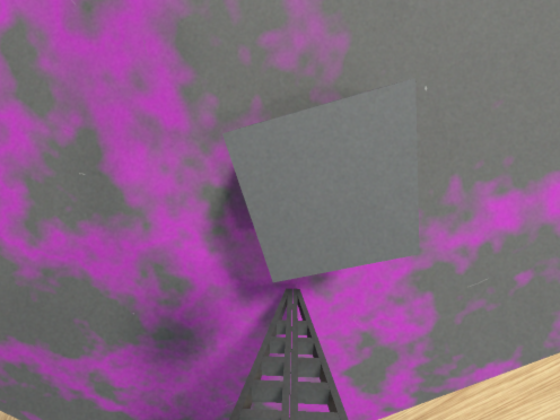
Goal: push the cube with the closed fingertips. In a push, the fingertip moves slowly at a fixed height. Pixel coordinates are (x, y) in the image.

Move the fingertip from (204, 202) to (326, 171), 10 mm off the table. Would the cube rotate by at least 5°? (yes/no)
no
